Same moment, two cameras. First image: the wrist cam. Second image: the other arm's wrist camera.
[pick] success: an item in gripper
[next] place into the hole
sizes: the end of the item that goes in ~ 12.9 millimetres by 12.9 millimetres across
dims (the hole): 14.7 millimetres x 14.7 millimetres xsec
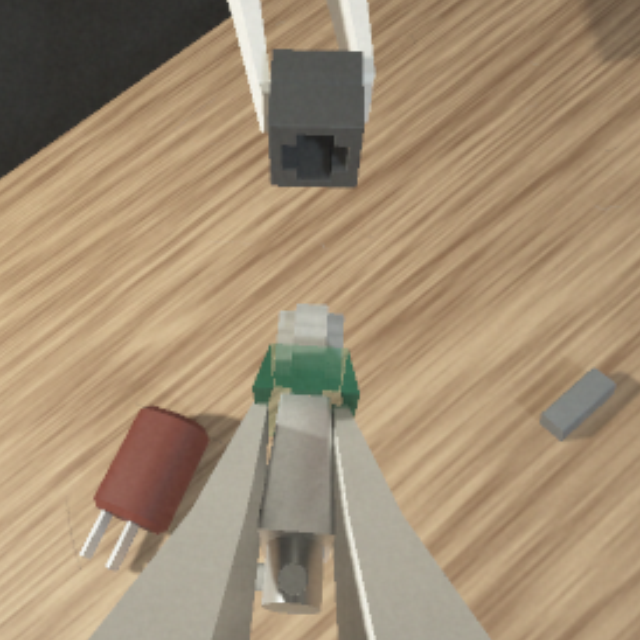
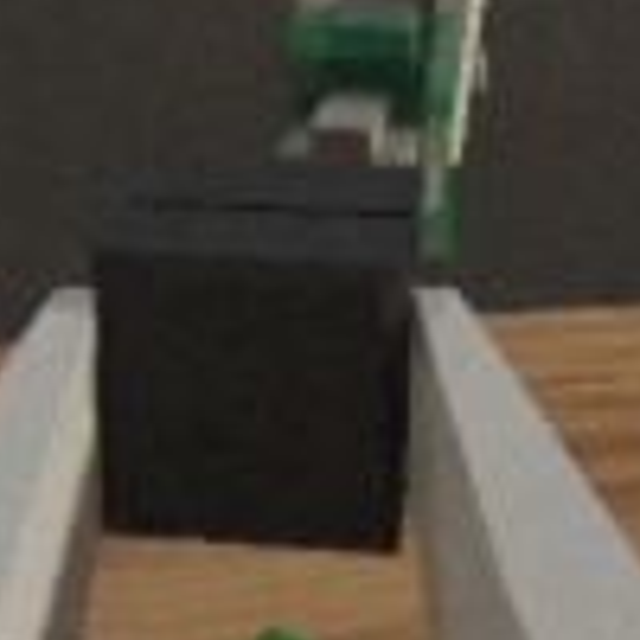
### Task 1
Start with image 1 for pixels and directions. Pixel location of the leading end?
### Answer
(311, 318)

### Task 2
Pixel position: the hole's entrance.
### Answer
(314, 159)

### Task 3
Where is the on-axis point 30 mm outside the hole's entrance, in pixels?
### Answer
(312, 273)

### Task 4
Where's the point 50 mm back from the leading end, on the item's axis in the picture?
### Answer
(293, 579)

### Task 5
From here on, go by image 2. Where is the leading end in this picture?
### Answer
(340, 188)

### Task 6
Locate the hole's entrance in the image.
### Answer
(291, 283)

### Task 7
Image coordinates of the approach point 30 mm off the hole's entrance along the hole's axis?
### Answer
(332, 171)

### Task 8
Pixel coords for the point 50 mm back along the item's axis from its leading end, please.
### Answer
(398, 69)

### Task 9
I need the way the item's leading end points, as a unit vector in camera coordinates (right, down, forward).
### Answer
[-0.19, 0.23, -0.95]

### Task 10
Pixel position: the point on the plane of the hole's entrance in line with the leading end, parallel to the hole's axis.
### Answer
(289, 334)

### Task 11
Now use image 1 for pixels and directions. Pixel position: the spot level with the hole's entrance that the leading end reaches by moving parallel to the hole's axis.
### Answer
(314, 171)

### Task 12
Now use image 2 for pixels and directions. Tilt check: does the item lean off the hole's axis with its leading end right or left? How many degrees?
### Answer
Left, 2 degrees

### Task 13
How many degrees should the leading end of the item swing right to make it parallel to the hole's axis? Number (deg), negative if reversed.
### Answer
2

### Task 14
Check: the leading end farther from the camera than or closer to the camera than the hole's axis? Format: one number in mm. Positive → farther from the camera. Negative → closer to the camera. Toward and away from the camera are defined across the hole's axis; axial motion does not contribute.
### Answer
4

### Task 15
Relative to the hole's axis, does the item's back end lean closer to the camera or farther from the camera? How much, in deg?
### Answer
Closer, 1 degree

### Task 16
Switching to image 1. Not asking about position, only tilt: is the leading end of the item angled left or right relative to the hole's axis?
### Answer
Right

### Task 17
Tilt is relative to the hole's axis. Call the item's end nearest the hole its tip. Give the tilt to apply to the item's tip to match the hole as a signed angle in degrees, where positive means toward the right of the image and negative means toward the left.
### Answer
-2°
